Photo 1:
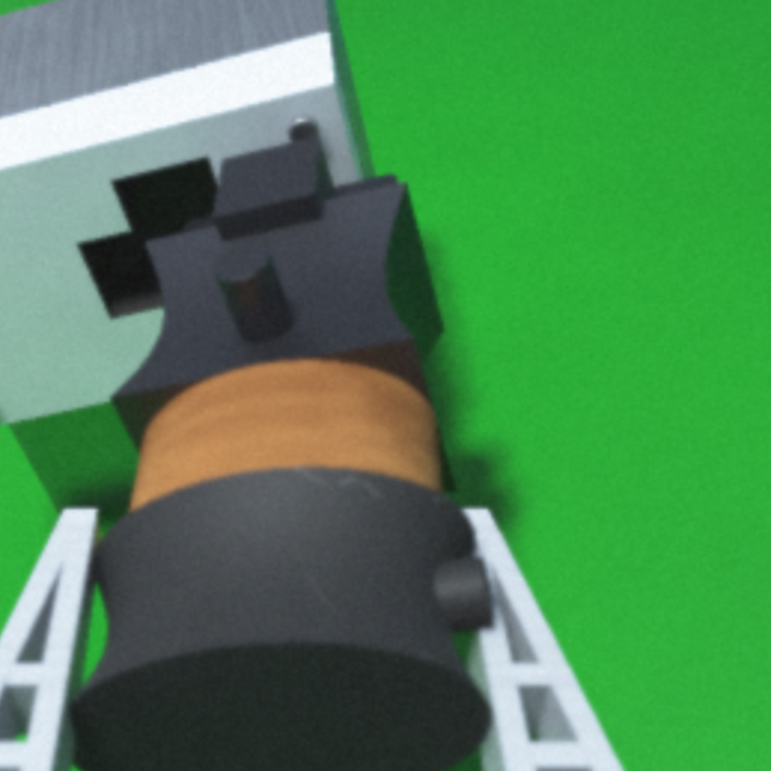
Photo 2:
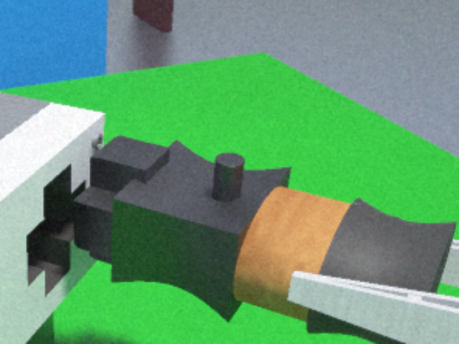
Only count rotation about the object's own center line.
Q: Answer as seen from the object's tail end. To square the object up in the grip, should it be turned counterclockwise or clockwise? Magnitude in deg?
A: 17.2° clockwise

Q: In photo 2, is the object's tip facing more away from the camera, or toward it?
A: Away

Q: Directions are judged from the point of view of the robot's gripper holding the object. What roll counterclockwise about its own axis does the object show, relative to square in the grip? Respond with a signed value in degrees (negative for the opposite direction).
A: 17.2

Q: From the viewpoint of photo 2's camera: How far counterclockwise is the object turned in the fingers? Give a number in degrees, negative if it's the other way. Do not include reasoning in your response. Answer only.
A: 17.2

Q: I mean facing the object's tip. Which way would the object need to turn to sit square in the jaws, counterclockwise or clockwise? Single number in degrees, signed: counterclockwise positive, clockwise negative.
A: 17.2
